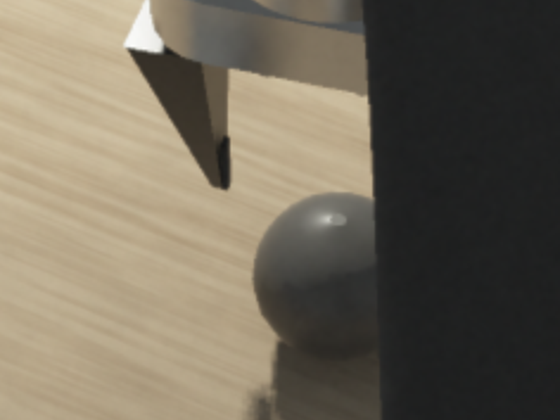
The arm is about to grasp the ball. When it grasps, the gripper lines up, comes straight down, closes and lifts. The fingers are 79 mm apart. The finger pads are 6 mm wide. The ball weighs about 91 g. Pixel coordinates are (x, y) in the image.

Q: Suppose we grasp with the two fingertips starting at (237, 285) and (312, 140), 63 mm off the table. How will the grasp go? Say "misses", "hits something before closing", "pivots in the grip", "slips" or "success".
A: misses
